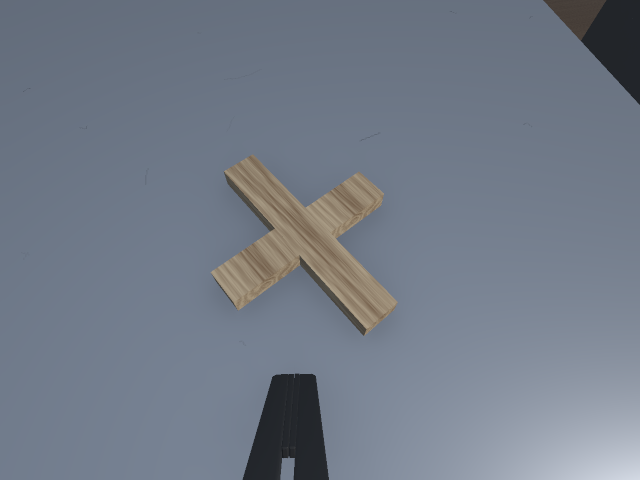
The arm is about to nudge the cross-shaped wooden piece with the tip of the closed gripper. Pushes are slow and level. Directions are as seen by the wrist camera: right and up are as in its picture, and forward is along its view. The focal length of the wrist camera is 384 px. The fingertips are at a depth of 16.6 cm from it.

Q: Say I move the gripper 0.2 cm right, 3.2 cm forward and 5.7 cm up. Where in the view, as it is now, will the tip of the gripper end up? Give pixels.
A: [301, 244]

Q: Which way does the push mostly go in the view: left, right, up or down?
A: up

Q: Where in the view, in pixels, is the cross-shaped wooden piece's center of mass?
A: [302, 236]

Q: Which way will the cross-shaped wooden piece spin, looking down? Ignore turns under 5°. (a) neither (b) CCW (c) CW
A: a
